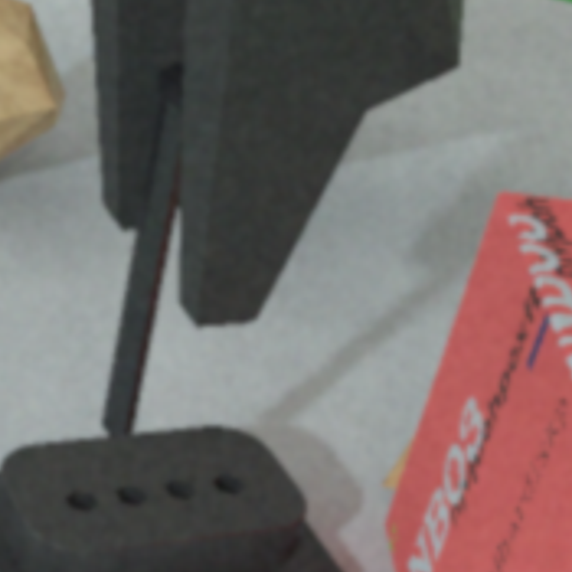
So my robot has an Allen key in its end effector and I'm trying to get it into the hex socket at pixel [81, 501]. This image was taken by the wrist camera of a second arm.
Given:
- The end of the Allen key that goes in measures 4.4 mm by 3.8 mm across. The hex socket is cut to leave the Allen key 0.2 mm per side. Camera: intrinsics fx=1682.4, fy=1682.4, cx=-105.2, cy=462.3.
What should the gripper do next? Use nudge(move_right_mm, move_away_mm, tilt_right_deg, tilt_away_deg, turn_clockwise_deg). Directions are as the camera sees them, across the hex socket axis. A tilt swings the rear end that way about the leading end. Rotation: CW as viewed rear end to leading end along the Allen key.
nudge(-2.6, 0.5, 1, -2, -1)
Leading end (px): (116, 429)
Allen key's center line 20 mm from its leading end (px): (141, 296)
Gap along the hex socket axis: 13 mm
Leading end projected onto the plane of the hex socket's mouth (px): (100, 507)
